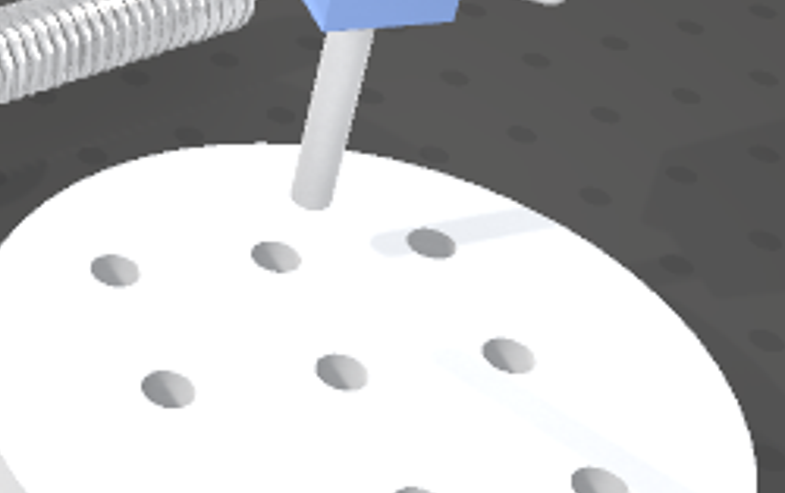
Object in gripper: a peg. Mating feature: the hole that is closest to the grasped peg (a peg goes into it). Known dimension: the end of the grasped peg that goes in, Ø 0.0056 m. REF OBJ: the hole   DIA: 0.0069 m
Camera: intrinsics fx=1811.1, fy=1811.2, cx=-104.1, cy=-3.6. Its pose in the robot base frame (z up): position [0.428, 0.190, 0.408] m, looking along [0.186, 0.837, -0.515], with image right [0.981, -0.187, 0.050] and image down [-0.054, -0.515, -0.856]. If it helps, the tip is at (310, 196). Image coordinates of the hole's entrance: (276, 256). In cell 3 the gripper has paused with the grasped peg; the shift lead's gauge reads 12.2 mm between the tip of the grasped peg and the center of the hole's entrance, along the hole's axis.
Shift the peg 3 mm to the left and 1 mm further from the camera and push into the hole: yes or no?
No. Tilt the peg's top 5° further from the camera, pivoting on its tip. Then make that move, and guide it straight in.
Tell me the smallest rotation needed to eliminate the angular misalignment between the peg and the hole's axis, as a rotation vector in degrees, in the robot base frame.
[-5, 1, 0]
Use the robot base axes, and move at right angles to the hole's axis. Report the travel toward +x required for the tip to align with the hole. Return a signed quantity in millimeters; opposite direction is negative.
-2
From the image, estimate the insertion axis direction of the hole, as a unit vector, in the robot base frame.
[0.00, 0.00, -1.00]
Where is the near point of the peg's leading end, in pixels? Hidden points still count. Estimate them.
(308, 210)
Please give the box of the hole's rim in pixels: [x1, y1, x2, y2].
[251, 241, 301, 272]
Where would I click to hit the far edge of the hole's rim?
(279, 242)
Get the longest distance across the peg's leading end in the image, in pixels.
42
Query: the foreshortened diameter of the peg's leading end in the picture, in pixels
27
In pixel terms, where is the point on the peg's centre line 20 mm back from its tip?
(338, 81)
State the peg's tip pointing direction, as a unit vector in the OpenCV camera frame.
[-0.04, 0.81, 0.59]
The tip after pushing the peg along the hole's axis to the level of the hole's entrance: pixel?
(296, 266)
